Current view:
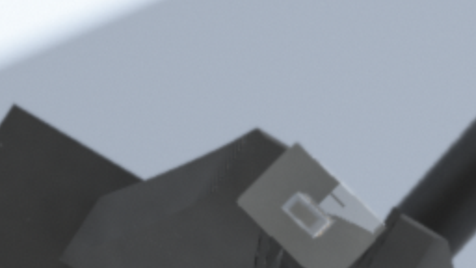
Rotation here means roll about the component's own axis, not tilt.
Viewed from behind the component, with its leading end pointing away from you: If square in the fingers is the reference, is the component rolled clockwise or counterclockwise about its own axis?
counterclockwise

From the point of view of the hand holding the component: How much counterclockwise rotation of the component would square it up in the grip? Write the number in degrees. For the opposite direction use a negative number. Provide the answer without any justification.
-13.0

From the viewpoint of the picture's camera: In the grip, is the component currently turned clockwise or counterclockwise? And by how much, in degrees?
clockwise, 13.0°

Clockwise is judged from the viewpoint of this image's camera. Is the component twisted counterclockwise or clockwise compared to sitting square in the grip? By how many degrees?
clockwise, 13.0°

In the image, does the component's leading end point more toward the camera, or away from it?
toward
